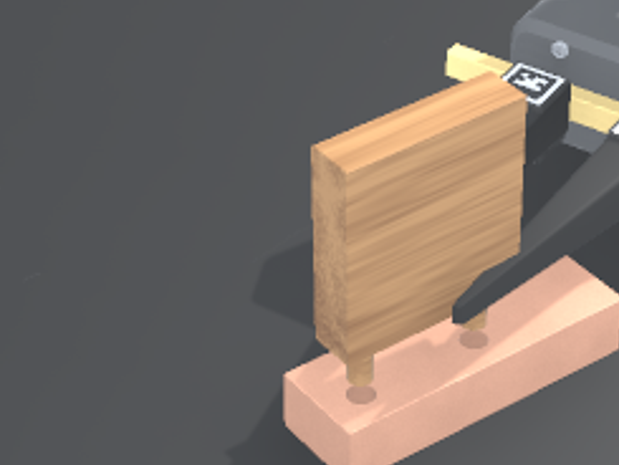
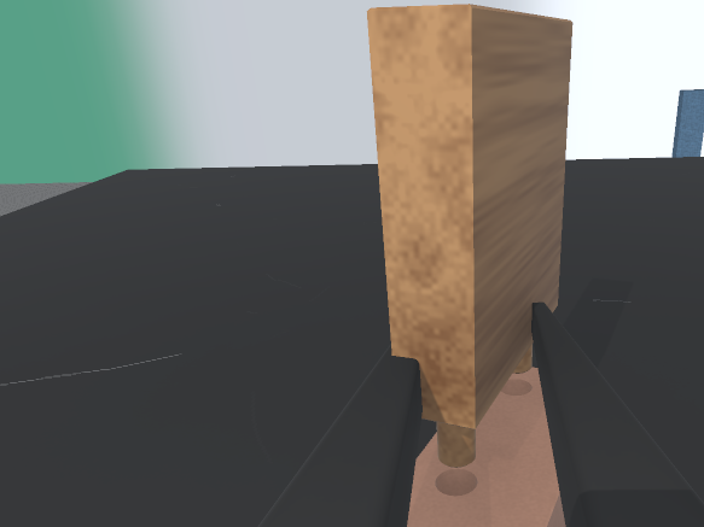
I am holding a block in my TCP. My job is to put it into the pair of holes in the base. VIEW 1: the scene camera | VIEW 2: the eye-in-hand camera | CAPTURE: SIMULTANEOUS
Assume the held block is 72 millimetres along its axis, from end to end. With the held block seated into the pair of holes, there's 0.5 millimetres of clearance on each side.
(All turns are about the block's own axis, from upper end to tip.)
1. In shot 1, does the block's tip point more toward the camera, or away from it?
Away
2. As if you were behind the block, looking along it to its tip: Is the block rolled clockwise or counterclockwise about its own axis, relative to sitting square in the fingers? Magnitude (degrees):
Clockwise, 21 degrees
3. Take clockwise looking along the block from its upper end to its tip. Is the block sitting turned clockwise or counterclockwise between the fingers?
Clockwise
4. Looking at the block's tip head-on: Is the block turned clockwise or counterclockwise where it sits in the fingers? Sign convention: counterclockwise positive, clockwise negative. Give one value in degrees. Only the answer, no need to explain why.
+21
